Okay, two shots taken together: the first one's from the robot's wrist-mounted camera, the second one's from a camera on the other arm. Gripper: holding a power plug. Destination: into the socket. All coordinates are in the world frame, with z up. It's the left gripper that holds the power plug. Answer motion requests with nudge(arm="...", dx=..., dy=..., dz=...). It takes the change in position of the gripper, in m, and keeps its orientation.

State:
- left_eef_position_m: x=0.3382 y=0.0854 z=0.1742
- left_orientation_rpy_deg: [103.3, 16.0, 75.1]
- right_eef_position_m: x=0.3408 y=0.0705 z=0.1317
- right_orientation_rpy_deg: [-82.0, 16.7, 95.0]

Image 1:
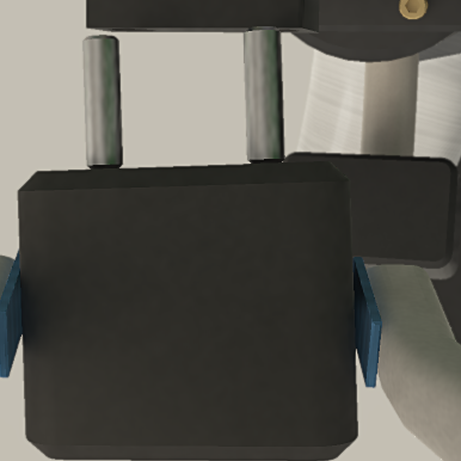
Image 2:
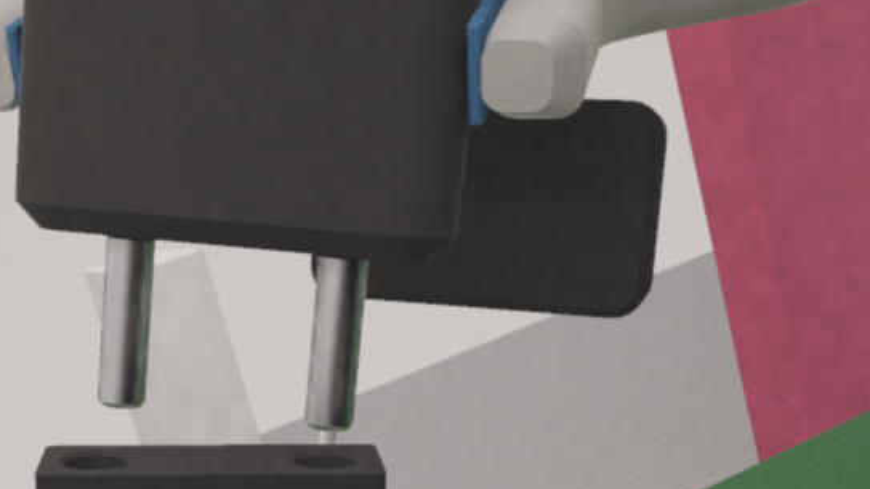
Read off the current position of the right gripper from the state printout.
x=0.3408 y=0.0705 z=0.1317
